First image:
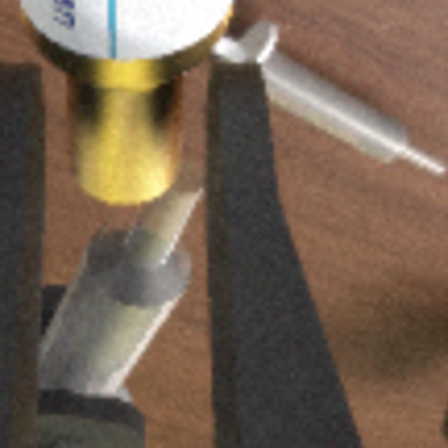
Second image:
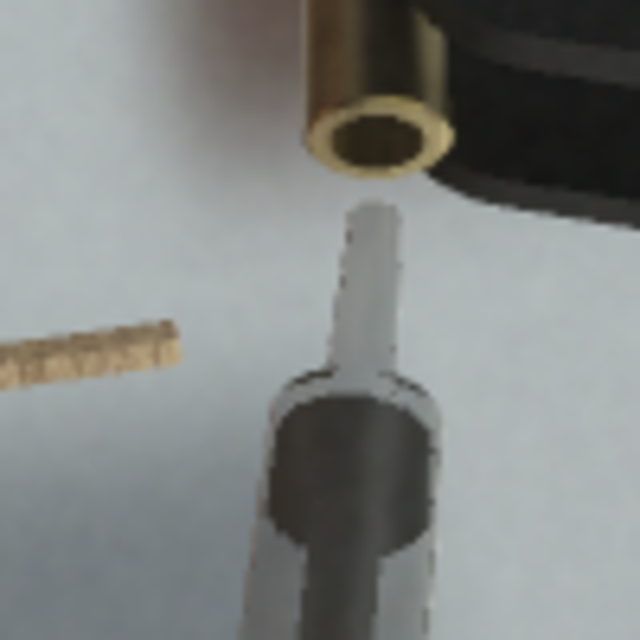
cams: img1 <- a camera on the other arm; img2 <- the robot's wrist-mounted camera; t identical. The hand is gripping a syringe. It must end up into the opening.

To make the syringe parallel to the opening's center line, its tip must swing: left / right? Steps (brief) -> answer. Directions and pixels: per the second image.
Tip at (375, 219)
30 mm back along its center line: (345, 533)
If it were straight, that would be at (377, 580)
The difference has a component of 31.2 px left
At about 14.49 px/mm, that's 31.2 / 14.49 = 2.2 mm
Its back end leans asin(2.2 / 30) = 4° that way, so its tip points right
Final answer: Left
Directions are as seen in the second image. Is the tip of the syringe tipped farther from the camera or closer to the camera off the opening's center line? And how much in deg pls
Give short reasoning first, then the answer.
If it were straight, the syringe would be seen about 59° from end-on
It's seen about 46° from end-on
Its back end leans 59 - 46 = 13° closer to the camera, so its tip points farther from the camera
Final answer: Farther, 13°
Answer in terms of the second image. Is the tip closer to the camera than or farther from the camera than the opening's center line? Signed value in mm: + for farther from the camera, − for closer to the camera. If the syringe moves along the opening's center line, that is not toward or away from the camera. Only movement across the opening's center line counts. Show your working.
The second image: tip at (375, 219), opening at (377, 142)
The first image: tip at (185, 178), opening at (125, 161)
Let g be the gap along the axis, d the offset away from the second image's camera, and s the offset to the right in the second image
s ≈ -0.2 mm
In the second image it looks 6.0 mm out along the axis: 0.83 g + 0.55 d = 6.0
In the first image it looks 6.2 mm across the axis (right is positive): 1.0 d - 0.05 s = 6.2
Solving: g = 3.1 mm, d = 6.2 mm
Final answer: 6.2
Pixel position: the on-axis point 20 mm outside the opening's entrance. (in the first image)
(125, 260)
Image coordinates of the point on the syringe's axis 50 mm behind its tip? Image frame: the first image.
(87, 350)
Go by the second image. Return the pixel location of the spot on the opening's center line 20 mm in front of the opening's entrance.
(379, 376)
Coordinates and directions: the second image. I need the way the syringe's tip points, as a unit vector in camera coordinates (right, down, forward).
[0.08, -0.65, 0.76]
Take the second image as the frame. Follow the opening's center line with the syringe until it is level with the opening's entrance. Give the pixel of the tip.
(375, 186)
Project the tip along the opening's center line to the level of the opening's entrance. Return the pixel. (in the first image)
(186, 161)
